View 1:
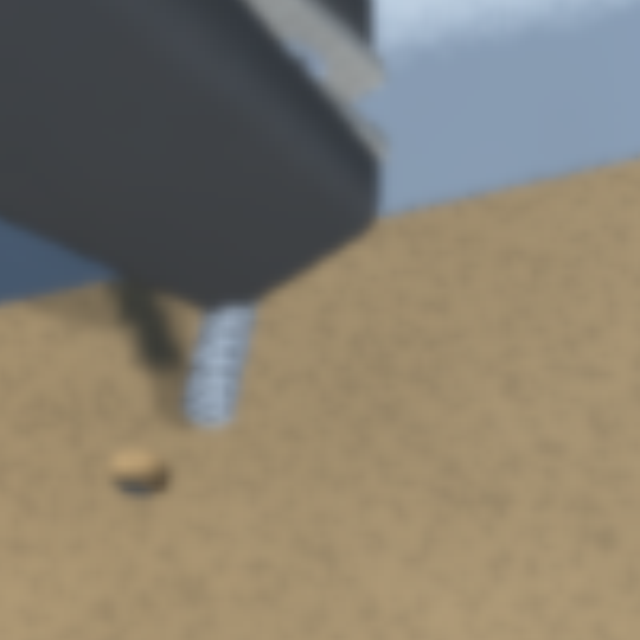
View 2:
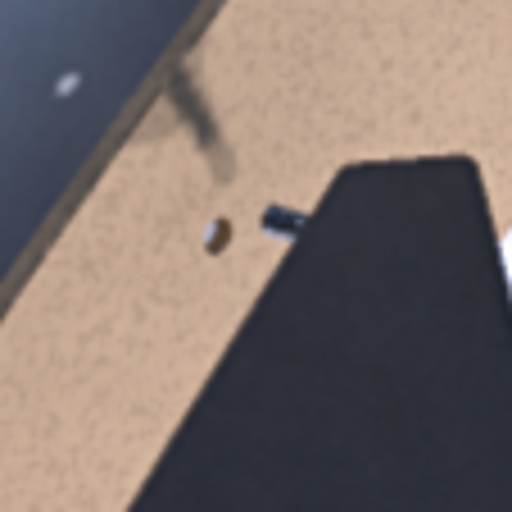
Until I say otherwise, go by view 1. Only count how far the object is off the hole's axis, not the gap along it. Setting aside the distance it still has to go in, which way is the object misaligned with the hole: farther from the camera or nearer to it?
Farther
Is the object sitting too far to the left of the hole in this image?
No
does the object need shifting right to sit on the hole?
no
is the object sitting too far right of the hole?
yes
